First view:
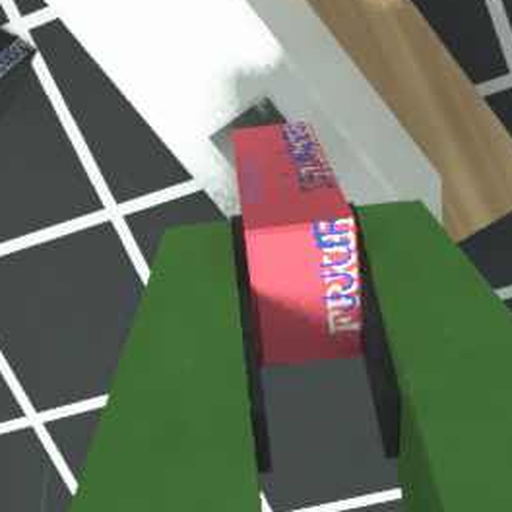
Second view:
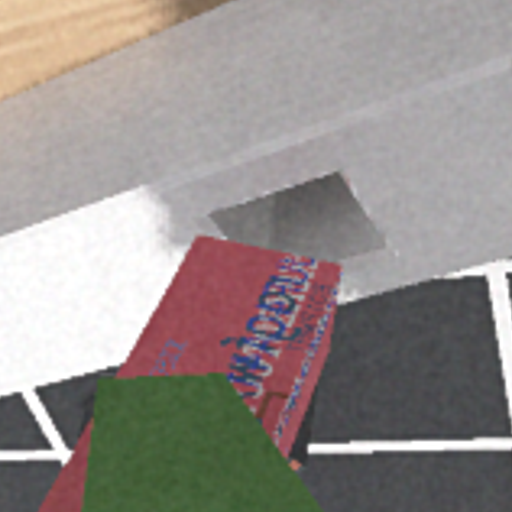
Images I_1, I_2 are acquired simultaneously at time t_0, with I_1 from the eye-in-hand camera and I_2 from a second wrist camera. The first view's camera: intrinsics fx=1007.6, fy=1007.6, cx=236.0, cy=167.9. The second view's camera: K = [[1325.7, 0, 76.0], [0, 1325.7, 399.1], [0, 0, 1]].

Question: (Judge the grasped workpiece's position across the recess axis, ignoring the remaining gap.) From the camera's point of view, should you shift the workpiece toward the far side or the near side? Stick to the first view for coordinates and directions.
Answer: The far side

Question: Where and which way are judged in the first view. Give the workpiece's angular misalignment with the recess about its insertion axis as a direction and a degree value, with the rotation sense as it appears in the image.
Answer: clockwise 32 deg

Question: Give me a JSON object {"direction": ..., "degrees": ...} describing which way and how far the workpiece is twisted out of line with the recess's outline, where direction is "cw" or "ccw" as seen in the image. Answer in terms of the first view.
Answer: {"direction": "cw", "degrees": 32}

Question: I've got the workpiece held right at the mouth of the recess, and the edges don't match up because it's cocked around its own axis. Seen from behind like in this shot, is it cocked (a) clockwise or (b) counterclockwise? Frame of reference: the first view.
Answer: a

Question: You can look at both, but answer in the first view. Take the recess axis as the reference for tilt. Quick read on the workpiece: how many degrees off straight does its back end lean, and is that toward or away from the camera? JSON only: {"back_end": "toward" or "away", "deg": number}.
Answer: {"back_end": "toward", "deg": 12}

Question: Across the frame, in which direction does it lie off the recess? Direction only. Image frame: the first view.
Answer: right

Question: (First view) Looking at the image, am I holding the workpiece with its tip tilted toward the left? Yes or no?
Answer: Yes

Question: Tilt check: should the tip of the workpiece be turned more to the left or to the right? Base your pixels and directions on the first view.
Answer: right

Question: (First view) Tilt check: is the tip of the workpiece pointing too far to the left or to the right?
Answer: left
